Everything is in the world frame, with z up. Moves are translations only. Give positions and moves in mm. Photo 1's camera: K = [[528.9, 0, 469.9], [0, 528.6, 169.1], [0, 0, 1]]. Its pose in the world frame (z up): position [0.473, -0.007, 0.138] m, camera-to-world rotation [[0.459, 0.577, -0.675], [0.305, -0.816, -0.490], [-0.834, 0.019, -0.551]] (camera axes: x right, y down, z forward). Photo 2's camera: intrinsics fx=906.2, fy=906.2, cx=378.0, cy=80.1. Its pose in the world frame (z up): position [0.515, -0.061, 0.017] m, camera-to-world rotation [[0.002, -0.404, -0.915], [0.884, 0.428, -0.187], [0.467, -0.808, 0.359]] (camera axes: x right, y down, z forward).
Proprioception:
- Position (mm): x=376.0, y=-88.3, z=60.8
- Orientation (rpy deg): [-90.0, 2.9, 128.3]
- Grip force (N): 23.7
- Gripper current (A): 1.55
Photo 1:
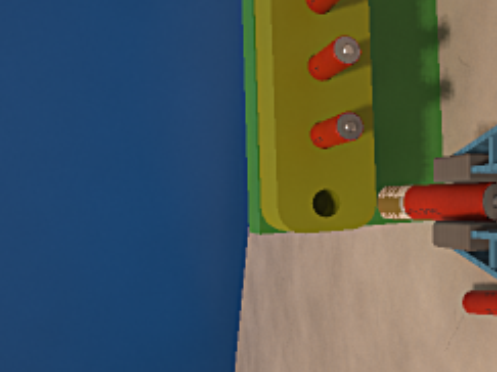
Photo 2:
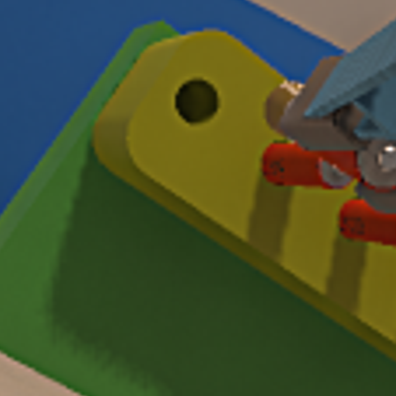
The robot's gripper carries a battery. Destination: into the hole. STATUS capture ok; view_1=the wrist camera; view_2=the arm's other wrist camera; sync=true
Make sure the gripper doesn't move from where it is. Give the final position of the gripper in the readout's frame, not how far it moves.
x=376.0, y=-88.3, z=60.8
